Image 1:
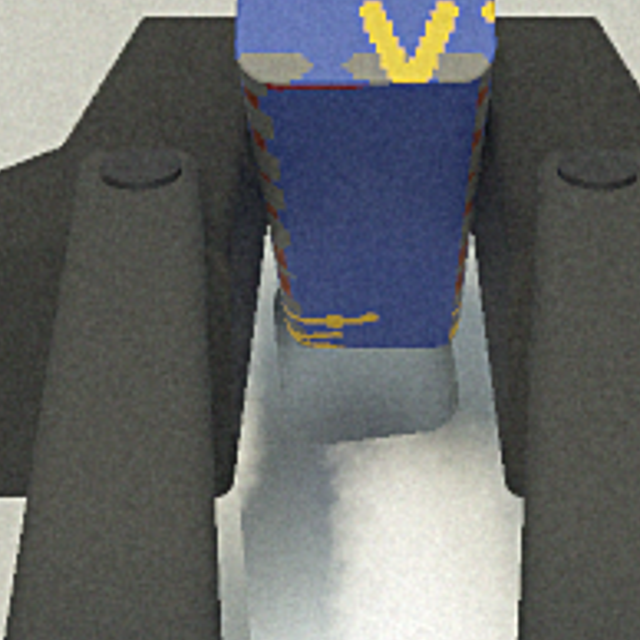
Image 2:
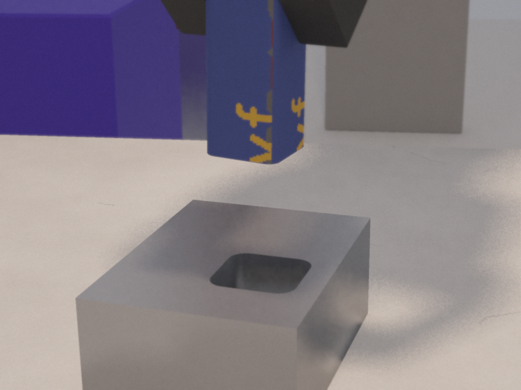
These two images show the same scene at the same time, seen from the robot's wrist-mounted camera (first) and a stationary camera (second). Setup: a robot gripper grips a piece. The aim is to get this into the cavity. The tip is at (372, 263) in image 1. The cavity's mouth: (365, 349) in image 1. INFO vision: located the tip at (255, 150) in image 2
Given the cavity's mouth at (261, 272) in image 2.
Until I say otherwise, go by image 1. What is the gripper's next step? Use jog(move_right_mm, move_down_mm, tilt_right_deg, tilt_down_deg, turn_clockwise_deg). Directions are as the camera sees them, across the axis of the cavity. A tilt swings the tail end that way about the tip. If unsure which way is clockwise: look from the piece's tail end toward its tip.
jog(-0.5, 0.8, 1, 0, -7)
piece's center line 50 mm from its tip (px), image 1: (366, 22)
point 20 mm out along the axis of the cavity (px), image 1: (367, 291)
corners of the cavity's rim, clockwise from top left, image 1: (269, 274), (439, 254), (464, 427), (286, 449)
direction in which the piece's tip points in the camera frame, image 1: [0.01, 0.48, 0.88]
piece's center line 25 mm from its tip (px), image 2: (256, 20)
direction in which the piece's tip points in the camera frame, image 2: [-0.01, 0.94, 0.33]
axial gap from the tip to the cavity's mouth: 26 mm
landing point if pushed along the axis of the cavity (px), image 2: (257, 273)
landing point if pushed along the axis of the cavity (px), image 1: (369, 341)
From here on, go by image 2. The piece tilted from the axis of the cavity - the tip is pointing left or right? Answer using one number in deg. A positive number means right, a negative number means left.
-1
